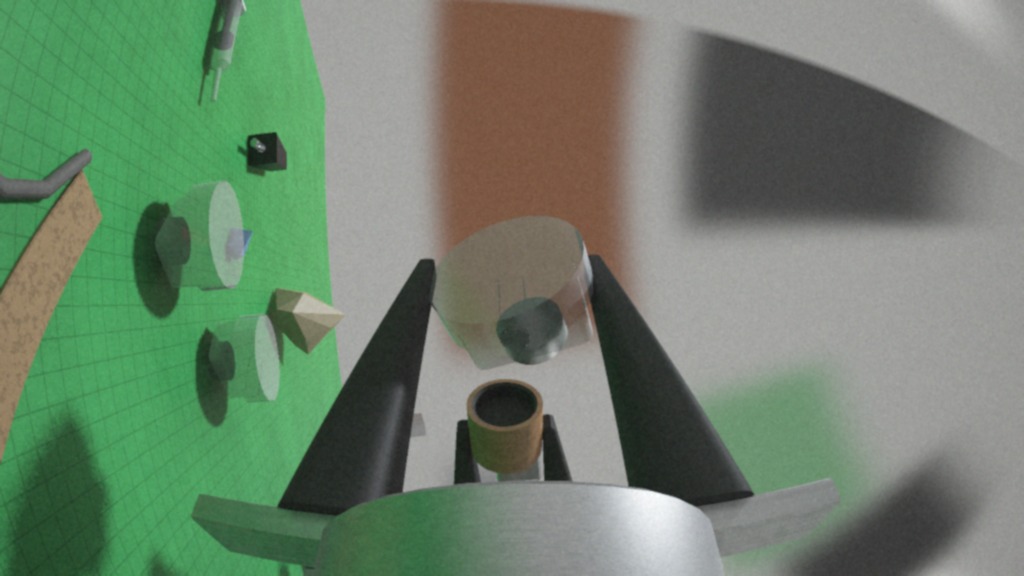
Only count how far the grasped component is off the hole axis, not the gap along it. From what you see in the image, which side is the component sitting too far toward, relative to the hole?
The right
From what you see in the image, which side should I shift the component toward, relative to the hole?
The left
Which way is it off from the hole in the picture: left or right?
Right
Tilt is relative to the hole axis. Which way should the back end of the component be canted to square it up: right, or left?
It should be canted right.
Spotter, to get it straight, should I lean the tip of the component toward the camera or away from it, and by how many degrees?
Toward the camera, 10°
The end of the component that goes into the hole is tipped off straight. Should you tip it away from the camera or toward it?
toward
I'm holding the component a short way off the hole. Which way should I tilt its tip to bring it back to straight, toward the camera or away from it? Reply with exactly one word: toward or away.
toward
